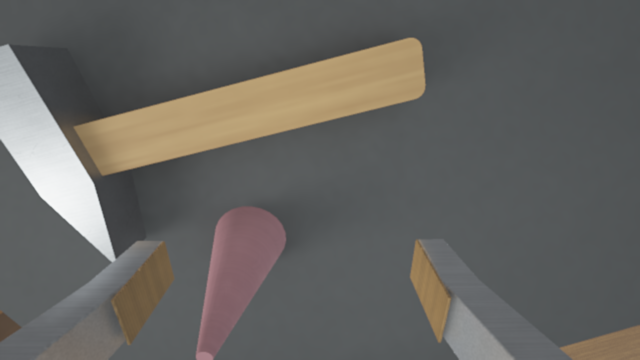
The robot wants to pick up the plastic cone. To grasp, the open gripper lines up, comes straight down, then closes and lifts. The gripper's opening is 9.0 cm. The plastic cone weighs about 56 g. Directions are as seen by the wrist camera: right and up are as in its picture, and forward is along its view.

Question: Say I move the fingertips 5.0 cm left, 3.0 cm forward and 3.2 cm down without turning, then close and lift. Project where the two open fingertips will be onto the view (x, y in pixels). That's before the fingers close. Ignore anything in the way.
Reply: [100, 307] and [288, 306]

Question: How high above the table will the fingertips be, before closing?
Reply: 6.4 cm

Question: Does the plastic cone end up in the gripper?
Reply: Yes

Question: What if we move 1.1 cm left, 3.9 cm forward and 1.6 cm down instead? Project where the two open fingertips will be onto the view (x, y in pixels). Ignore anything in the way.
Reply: [190, 269] and [366, 267]

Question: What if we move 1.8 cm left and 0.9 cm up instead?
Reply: [121, 237] and [364, 235]

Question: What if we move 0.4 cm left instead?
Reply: [158, 260] and [401, 258]

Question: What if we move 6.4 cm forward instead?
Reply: [227, 229] and [377, 228]
